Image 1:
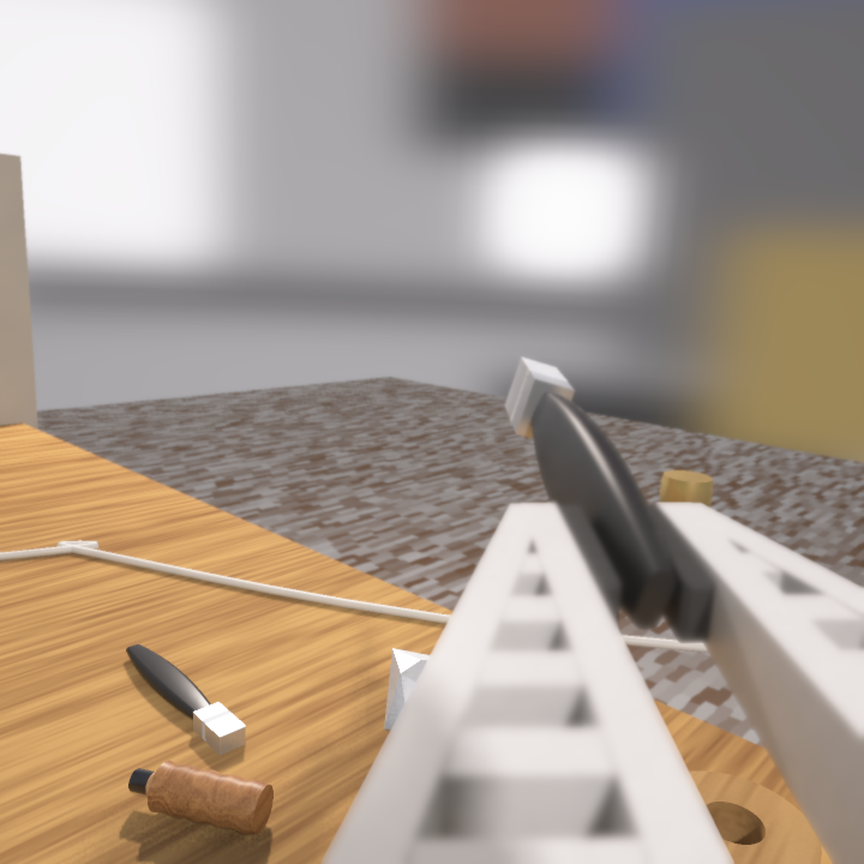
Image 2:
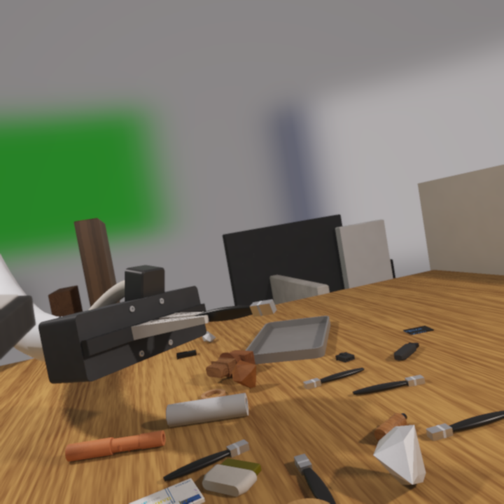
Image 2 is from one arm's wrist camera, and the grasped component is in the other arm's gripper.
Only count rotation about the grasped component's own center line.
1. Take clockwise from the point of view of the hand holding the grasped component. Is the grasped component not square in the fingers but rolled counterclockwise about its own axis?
No
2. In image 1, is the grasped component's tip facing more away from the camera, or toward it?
Away
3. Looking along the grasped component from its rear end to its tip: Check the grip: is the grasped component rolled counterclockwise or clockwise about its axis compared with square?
Clockwise
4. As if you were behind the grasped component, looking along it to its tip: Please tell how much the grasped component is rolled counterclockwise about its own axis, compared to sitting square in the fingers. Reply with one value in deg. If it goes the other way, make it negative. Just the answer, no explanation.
-17
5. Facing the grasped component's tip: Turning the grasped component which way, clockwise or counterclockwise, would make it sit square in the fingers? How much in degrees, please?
Clockwise, 17°
